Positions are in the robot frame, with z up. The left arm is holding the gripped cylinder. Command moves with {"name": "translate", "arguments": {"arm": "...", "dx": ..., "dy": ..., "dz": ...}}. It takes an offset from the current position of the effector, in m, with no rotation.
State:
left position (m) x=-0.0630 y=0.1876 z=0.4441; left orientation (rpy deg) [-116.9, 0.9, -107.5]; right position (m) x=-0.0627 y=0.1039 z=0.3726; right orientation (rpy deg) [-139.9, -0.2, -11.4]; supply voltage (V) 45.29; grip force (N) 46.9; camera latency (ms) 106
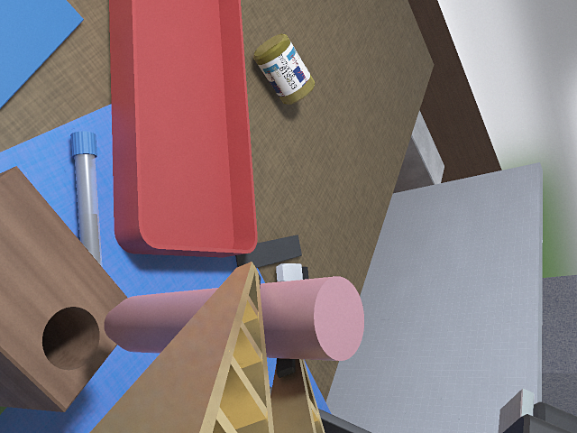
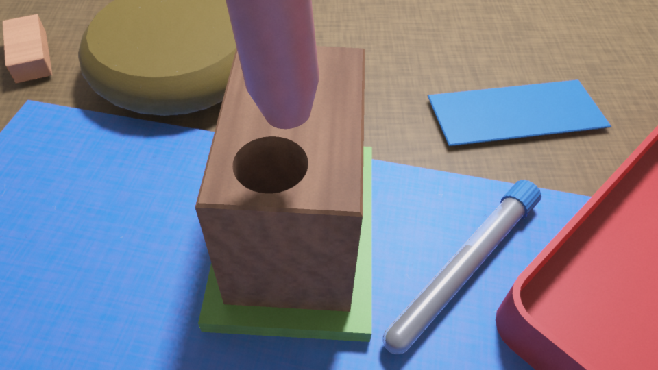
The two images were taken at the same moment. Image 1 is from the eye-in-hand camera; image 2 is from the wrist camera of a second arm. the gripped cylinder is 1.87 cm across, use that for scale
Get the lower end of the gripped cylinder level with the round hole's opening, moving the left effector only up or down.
{"name": "translate", "arguments": {"arm": "left", "dx": 0.0000, "dy": 0.0000, "dz": -0.0219}}
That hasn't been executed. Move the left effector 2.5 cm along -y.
{"name": "translate", "arguments": {"arm": "left", "dx": 0.0000, "dy": -0.0250, "dz": 0.0000}}
